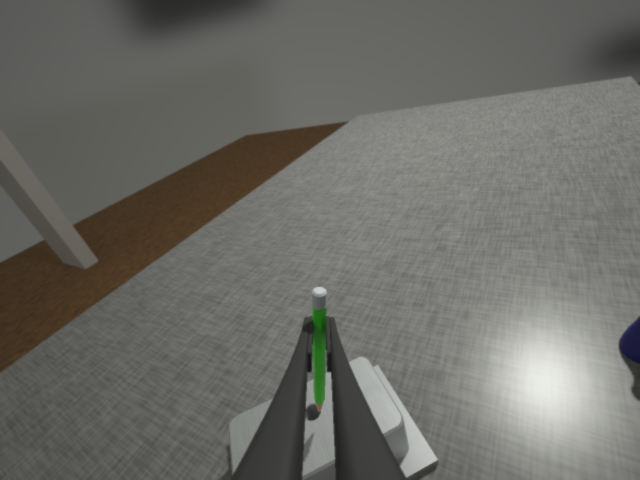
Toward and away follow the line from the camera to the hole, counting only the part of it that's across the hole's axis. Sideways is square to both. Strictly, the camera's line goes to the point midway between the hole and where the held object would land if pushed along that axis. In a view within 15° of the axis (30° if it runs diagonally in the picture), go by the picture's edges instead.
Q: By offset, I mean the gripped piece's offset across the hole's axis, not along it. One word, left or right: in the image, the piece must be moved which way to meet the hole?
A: left

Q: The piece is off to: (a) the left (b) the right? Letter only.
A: b

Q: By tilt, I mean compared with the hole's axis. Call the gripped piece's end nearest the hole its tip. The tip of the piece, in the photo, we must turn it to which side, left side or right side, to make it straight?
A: right

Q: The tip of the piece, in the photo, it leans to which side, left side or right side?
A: left

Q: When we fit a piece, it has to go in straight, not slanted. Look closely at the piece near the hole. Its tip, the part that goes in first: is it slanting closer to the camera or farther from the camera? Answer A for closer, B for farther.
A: B

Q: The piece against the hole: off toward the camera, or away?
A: toward the camera

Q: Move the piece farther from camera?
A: Yes

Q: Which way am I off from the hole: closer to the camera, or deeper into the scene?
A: Closer to the camera.
